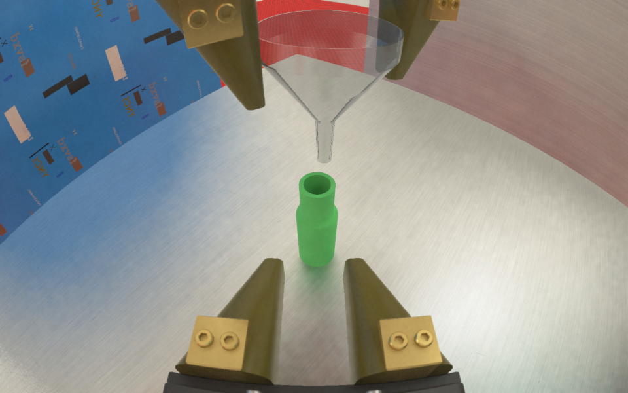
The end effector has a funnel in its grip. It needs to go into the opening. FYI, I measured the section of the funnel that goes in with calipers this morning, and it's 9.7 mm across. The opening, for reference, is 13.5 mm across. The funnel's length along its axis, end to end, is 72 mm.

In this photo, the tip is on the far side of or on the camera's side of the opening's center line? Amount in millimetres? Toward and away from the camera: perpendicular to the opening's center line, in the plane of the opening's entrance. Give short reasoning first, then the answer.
Tip at (324, 158), opening at (317, 184)
Gap along the axis ≈ 0.2 mm
Pushed straight in, it lands at (324, 159)
Its miss has a component of 25.4 px away from the camera
Scale that way ≈ 1.32 px/mm
Offset = 25.4 / 1.32 = 19.2 mm
Final answer: 19.2 mm to the far side

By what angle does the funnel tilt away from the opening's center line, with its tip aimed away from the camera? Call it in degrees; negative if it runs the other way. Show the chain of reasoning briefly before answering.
If it were straight, the funnel would be seen about 50° from end-on
It's seen about 49° from end-on
Its upper end leans 50 - 49 = 1° towards the camera, so its tip points away from the camera
Final answer: +1

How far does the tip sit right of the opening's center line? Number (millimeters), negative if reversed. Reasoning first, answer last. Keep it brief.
Tip at (324, 158), opening at (317, 184)
Gap along the axis ≈ 0.2 mm
Pushed straight in, it lands at (324, 159)
Its miss has a component of 6.4 px right
Scale that way ≈ 1.96 px/mm
Offset = 6.4 / 1.96 = 3.3 mm
Final answer: +3.3
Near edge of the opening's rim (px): (316, 194)
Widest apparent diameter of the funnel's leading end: 14 px
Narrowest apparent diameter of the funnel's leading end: 9 px
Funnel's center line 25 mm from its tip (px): (325, 119)
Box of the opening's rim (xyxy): [303, 174, 330, 194]
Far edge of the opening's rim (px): (317, 174)
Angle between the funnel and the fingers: 0 degrees
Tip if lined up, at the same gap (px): (317, 184)
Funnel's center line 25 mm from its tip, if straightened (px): (324, 119)
